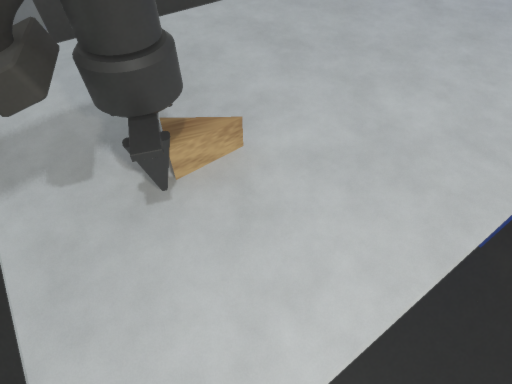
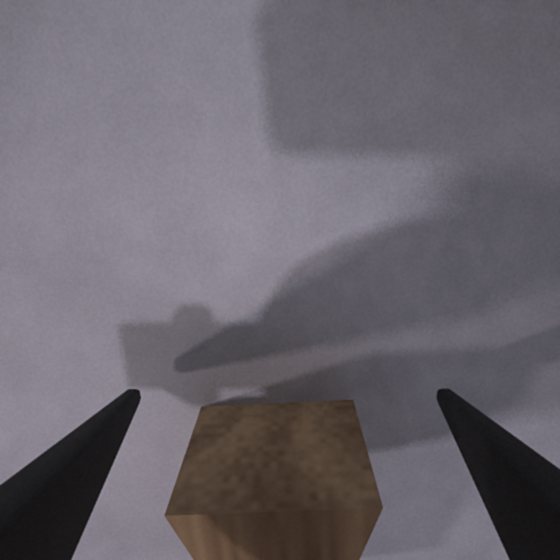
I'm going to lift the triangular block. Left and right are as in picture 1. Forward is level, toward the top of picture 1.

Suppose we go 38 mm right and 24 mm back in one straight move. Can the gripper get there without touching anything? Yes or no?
No
